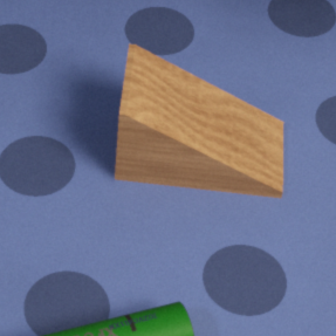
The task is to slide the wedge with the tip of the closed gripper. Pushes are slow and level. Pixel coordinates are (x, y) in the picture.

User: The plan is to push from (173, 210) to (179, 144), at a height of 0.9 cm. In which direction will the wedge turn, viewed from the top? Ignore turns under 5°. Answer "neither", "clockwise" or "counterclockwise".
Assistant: neither

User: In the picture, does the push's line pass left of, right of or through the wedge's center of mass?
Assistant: Through it

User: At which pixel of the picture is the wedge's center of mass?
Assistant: (180, 128)

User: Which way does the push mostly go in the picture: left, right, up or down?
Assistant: up
